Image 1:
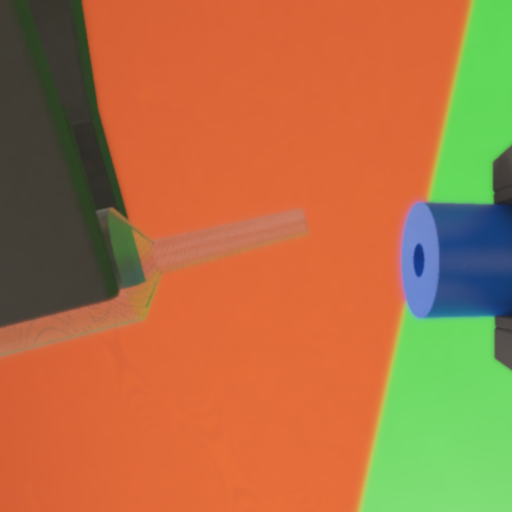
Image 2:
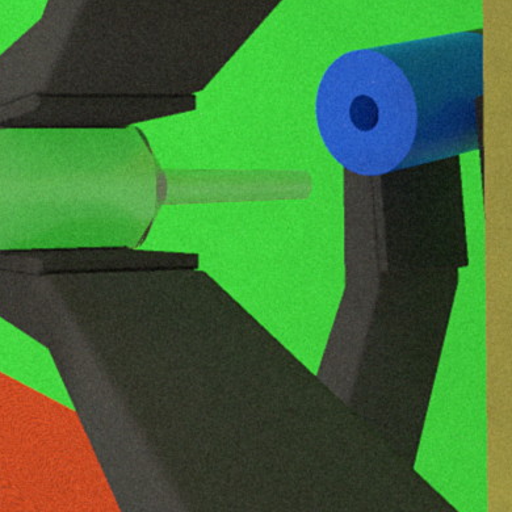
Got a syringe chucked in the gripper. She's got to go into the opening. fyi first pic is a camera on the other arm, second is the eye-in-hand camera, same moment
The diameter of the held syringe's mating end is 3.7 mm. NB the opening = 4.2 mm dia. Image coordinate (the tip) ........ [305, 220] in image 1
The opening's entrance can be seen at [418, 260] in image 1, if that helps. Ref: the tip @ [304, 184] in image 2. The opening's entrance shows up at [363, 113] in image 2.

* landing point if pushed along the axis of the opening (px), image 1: [435, 223]
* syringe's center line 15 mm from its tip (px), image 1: [167, 254]
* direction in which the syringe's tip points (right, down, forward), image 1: [0.95, -0.25, 0.18]
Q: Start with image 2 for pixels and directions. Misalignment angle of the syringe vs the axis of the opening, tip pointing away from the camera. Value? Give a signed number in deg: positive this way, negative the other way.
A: -14
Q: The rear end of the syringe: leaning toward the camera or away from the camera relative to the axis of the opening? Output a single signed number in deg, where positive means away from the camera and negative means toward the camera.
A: 14
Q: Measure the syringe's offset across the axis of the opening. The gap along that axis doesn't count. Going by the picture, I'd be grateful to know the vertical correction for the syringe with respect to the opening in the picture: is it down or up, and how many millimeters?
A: Up, 6.1 mm
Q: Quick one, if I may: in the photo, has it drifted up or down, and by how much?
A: Down, 6.1 mm
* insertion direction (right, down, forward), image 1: [0.93, -0.01, 0.37]
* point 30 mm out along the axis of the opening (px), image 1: [160, 260]
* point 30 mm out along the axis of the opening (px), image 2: [156, 157]
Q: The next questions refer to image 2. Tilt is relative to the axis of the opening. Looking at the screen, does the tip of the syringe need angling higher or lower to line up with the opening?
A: Higher
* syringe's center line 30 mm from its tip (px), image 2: [28, 189]
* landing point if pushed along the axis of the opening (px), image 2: [404, 159]
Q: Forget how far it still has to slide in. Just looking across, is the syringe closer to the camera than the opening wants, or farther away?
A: closer
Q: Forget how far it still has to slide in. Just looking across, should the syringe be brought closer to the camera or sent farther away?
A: farther away
